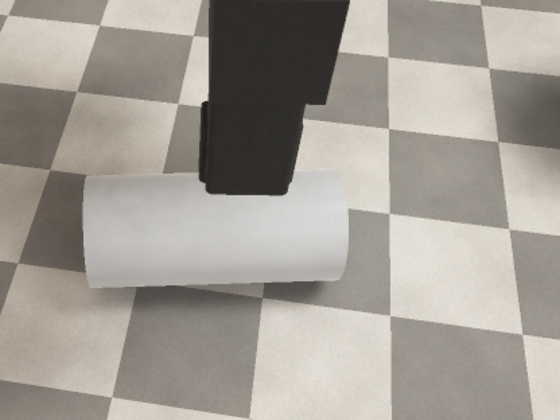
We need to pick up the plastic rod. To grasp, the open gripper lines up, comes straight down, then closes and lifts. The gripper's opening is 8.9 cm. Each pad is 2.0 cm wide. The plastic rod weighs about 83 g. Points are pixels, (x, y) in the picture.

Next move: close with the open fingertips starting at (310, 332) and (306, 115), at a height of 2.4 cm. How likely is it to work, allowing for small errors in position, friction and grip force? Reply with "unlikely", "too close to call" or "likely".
too close to call
